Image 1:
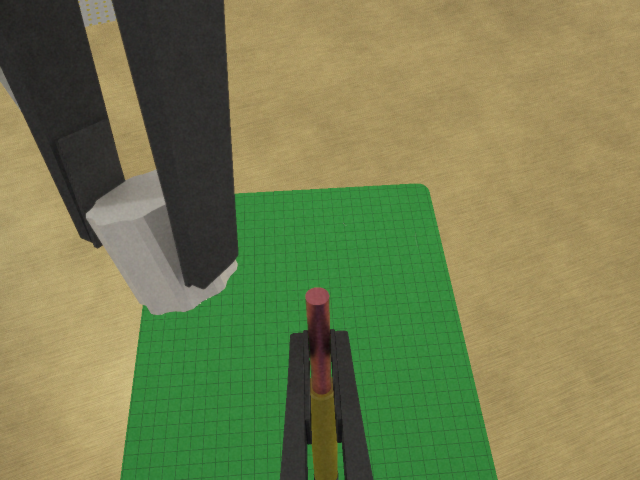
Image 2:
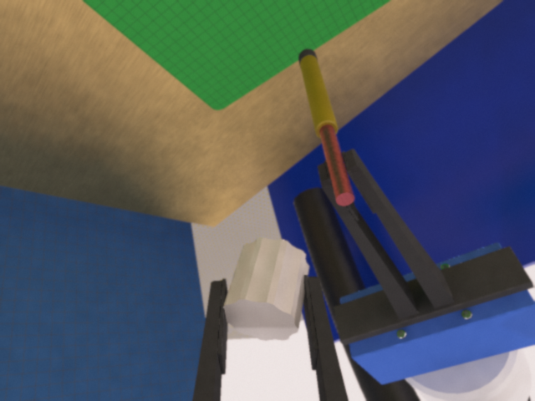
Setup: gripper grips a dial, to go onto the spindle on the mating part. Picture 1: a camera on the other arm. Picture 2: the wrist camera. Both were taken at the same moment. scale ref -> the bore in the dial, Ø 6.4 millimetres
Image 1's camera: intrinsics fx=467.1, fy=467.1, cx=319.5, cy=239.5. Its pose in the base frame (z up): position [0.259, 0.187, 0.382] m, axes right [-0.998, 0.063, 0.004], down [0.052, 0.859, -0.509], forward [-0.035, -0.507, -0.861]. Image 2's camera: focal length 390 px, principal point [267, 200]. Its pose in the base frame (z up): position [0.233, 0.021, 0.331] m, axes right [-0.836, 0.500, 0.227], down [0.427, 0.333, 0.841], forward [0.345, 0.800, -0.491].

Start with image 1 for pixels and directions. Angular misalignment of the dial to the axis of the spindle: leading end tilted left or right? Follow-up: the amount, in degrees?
11° right

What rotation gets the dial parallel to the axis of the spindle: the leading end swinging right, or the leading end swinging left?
left

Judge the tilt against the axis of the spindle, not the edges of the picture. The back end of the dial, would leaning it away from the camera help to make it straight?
No

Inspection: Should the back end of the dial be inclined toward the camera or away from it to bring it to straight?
The back end should be inclined 9° toward the camera.

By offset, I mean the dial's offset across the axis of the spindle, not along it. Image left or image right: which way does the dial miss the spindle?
Image left
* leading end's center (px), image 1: [189, 279]
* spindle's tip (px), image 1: [317, 296]
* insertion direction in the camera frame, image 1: [0.03, 0.76, 0.65]
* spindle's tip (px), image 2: [345, 199]
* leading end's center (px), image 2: [274, 259]
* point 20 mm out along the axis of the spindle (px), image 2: [357, 245]
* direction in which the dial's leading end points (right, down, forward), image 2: [0.21, -0.69, 0.70]
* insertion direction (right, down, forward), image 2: [-0.04, -0.69, 0.72]
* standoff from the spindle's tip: 10 mm
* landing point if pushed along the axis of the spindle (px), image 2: [273, 236]
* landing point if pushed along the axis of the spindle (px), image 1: [198, 309]

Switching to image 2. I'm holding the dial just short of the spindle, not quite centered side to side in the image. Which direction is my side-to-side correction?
Rightward.

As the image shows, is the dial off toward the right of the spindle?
No
